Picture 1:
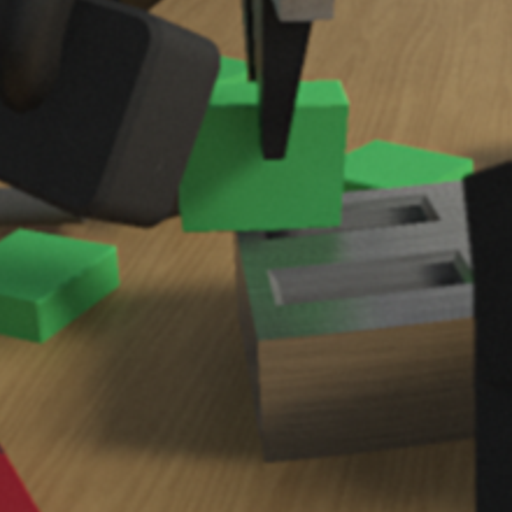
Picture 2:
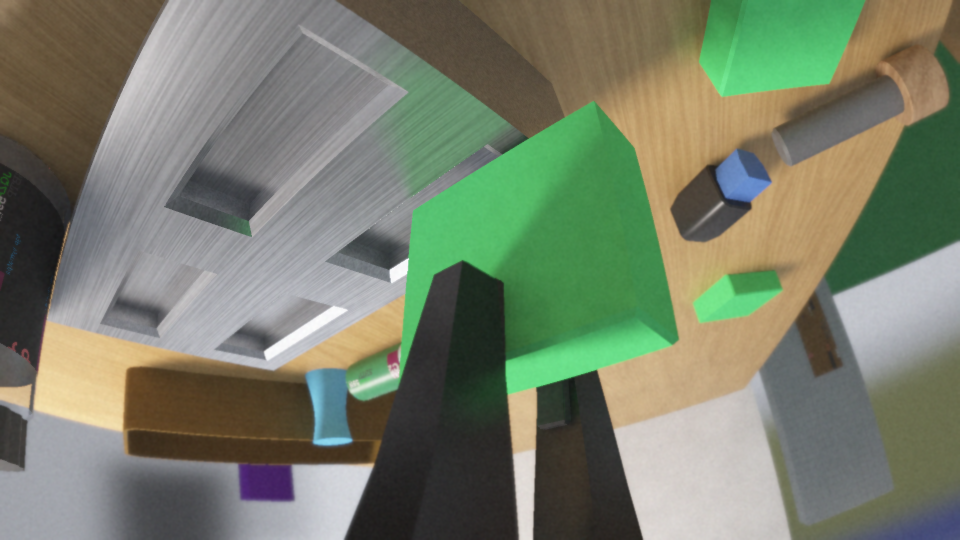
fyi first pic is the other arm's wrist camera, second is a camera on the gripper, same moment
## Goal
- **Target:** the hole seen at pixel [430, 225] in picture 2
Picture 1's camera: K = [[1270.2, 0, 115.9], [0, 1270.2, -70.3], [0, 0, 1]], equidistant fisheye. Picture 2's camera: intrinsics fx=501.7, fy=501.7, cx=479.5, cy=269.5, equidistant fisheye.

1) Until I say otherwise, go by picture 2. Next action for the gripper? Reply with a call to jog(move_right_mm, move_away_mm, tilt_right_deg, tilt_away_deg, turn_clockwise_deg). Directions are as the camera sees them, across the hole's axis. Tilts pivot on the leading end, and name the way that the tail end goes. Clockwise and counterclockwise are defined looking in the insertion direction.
jog(-17.8, 14.2, 9, 5, 1)
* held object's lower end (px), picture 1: [258, 218]
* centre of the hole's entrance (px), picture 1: [345, 216]
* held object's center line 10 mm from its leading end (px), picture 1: [260, 184]
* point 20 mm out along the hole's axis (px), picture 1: [343, 144]
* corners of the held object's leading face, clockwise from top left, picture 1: [182, 209], [328, 204], [336, 227], [185, 232]
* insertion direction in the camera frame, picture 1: [0.09, 0.98, 0.16]
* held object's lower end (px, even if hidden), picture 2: [517, 176]
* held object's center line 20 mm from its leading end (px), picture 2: [522, 273]
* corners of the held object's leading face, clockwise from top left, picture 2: [419, 207], [591, 102], [627, 144], [460, 233]
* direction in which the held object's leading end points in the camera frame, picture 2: [0.00, -0.85, 0.53]
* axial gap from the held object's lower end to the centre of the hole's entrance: 2 mm
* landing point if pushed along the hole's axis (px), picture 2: [514, 165]
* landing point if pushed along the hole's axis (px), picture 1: [259, 227]
